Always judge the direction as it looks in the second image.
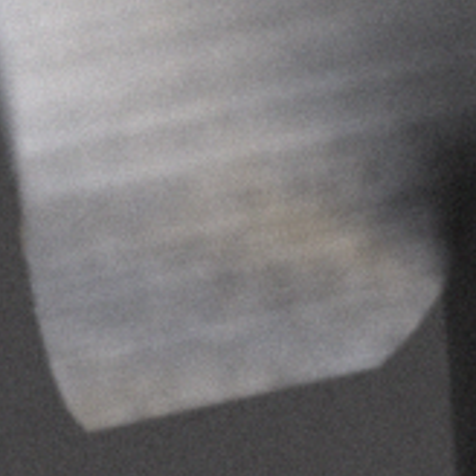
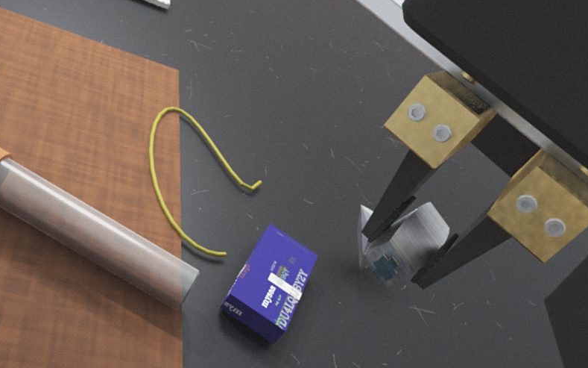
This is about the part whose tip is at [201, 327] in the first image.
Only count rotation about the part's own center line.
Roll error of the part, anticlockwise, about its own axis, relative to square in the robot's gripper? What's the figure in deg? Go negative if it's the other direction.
-13
